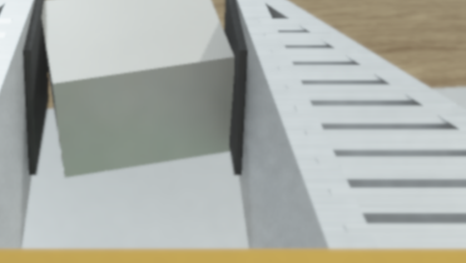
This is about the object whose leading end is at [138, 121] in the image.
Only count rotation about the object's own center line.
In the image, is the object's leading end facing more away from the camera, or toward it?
away
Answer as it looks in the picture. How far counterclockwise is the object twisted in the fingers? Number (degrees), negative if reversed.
10
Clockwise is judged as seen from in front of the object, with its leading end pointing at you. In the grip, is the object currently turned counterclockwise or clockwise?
clockwise
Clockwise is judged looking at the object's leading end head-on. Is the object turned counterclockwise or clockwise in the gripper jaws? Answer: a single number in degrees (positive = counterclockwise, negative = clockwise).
-10
